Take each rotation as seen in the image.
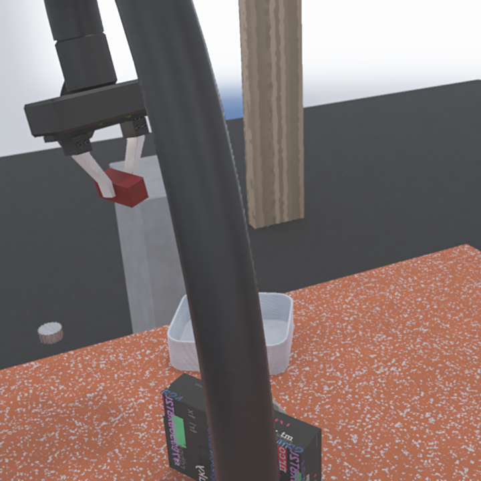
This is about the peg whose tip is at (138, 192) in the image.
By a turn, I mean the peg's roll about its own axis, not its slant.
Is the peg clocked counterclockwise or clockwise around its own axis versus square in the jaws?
Counterclockwise
